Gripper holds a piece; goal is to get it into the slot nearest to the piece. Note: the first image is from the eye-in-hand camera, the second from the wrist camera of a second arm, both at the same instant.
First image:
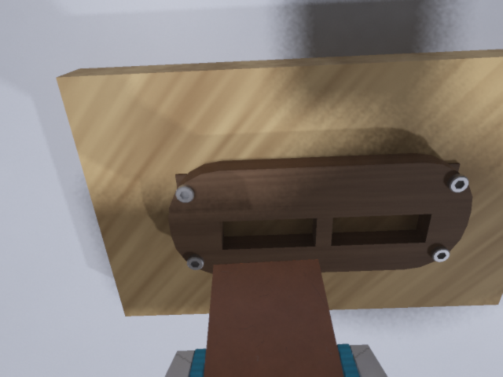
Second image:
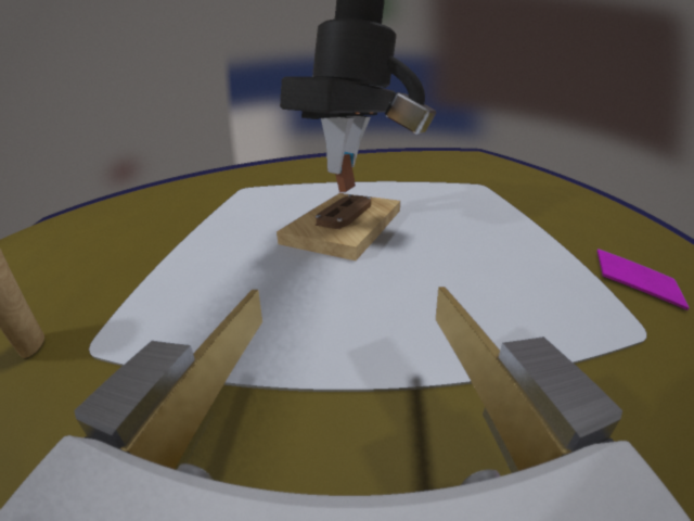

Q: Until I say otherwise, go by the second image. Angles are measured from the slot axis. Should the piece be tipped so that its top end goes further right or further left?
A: right

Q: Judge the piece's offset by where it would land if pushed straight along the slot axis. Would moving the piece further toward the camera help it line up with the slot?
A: Yes

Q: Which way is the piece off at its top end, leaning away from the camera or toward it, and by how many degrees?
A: Away from the camera, 4°

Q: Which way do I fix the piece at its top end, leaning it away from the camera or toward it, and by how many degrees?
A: Toward the camera, 4°
